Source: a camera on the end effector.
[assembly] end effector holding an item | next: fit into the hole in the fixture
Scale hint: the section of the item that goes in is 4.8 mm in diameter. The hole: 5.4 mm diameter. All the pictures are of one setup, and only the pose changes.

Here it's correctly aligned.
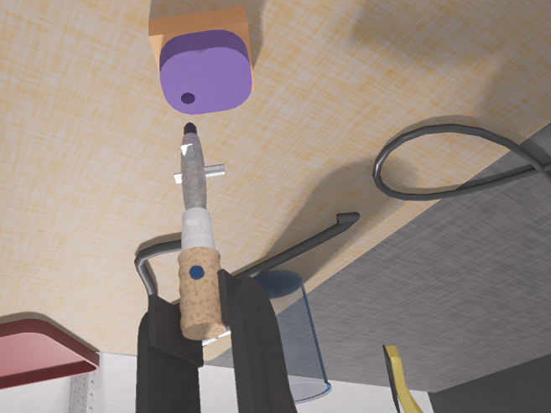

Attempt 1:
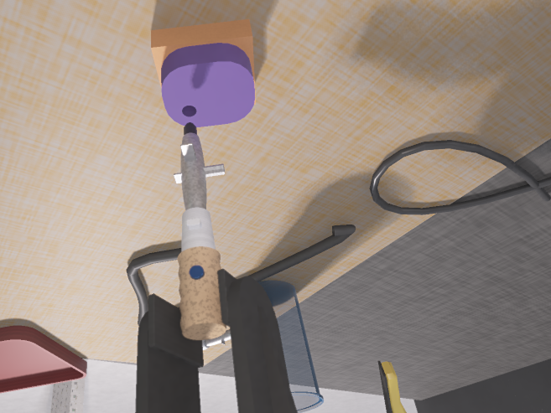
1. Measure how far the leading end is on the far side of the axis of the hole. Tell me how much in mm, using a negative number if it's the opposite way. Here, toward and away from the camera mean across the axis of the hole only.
-0.3

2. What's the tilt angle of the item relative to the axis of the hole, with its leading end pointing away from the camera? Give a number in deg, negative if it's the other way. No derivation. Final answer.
0
